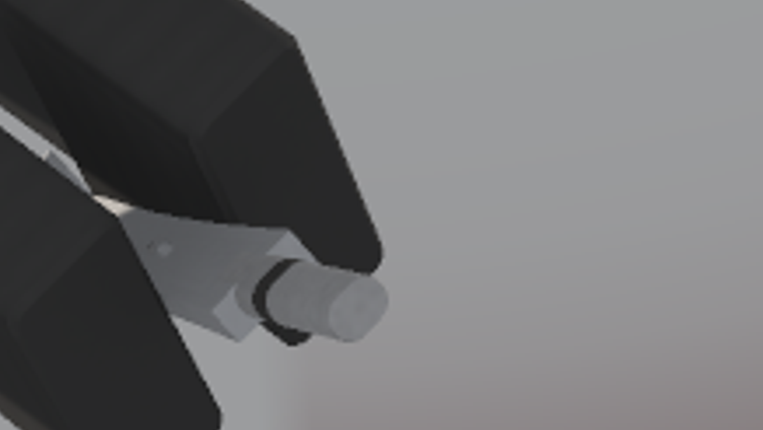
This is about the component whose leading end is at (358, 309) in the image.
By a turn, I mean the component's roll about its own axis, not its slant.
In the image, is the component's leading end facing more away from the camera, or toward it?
toward
